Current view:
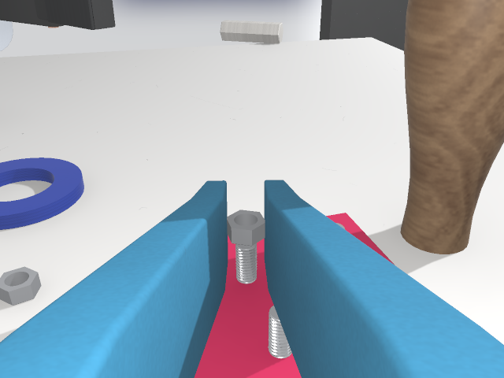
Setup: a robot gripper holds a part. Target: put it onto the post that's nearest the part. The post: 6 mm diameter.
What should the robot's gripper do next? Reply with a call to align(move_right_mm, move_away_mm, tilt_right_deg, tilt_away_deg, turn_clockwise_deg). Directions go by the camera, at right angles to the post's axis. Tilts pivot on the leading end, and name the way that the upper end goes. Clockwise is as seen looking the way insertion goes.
align(0.0, -0.1, 0, 0, 0)
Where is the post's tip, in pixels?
(246, 243)
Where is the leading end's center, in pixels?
(246, 235)
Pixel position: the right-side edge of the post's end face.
(256, 243)
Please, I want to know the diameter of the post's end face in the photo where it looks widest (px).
21 px
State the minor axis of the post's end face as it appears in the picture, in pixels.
12 px
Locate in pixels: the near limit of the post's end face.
(246, 249)
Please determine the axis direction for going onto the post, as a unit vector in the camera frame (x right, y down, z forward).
[0.00, 0.88, 0.47]
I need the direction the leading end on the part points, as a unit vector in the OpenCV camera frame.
[0.00, 0.88, 0.47]
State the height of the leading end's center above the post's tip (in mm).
2.5 mm
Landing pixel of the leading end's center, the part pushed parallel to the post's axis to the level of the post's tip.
(246, 243)
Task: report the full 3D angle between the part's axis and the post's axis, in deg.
0 degrees
